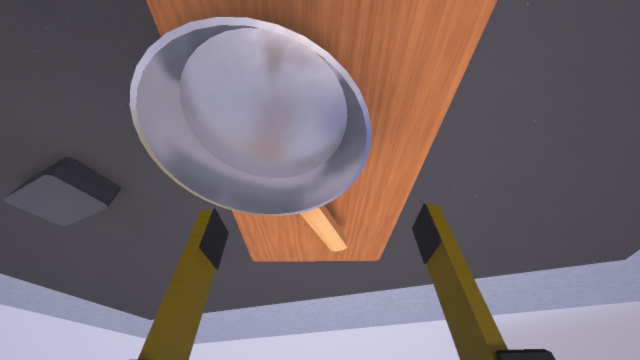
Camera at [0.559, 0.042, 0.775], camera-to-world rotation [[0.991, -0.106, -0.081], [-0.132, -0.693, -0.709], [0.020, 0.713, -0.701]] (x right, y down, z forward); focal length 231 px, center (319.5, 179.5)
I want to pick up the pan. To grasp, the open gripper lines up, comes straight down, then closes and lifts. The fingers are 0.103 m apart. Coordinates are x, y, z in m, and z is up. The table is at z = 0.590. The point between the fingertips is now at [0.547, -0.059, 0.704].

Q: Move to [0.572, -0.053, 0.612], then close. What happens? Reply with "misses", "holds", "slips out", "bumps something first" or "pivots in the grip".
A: pivots in the grip

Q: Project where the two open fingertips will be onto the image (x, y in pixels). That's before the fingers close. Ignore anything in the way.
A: [282, 116] and [413, 113]

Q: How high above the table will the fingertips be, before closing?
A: 0.022 m

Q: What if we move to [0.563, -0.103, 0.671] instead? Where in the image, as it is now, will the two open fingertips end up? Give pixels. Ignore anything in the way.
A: [280, 215] and [416, 212]

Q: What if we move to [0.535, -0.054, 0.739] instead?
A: [166, 288] and [415, 282]

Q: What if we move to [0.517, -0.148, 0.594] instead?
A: [257, 187] and [347, 185]

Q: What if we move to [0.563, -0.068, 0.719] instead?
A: [252, 253] and [454, 248]
